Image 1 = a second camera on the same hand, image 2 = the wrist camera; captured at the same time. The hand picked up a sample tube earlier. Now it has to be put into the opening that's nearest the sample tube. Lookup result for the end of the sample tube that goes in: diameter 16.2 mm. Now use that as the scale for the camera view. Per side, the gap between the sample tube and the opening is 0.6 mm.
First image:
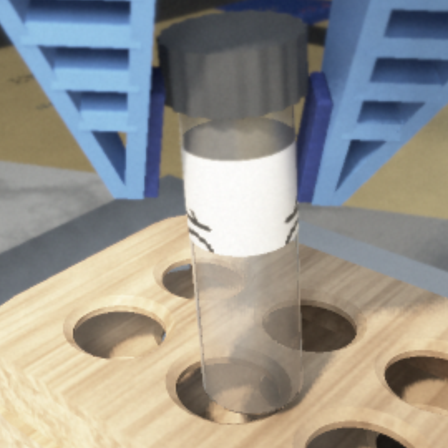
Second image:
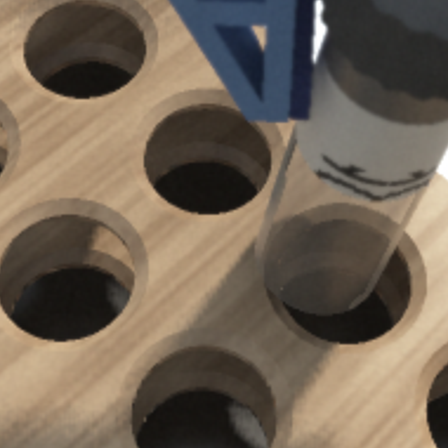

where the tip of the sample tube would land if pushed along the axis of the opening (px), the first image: (252, 388)
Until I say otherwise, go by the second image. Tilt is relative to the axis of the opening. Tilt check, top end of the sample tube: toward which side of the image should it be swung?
Left
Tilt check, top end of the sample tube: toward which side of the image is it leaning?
Right
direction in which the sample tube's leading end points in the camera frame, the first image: [0.11, 0.90, 0.42]
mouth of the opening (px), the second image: (345, 275)
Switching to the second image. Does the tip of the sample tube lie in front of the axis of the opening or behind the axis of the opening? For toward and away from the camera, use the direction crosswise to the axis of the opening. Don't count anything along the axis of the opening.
behind
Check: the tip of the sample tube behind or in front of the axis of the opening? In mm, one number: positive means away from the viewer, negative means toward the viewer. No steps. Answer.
+0.7
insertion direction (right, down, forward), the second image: [-0.07, 0.56, 0.82]
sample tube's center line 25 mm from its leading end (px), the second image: (360, 156)
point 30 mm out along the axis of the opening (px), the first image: (233, 221)
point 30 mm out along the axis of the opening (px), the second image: (380, 155)
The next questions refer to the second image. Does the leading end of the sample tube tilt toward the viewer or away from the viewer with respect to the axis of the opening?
toward
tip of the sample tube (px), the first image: (252, 384)
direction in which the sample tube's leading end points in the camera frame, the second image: [-0.17, 0.57, 0.80]
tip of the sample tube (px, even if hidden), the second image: (316, 258)
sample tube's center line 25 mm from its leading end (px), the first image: (244, 252)
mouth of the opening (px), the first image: (228, 382)
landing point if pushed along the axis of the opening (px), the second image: (315, 261)
